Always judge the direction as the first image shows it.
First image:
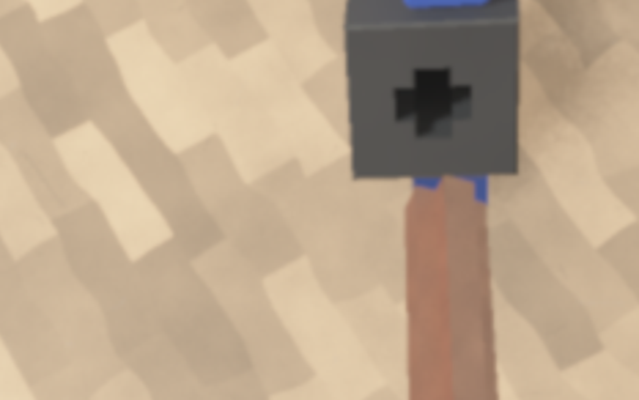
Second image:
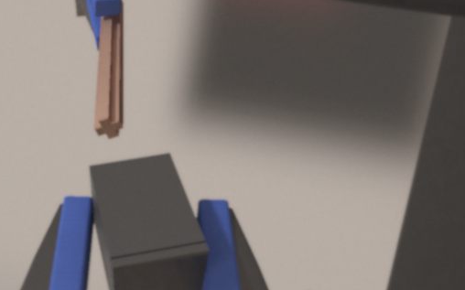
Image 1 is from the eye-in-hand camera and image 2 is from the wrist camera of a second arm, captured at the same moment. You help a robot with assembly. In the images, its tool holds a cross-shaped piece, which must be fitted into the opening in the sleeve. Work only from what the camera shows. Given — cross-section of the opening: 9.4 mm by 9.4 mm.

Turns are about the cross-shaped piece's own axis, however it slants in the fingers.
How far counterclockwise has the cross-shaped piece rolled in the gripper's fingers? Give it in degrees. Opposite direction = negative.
-22
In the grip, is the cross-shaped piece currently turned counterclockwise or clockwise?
clockwise
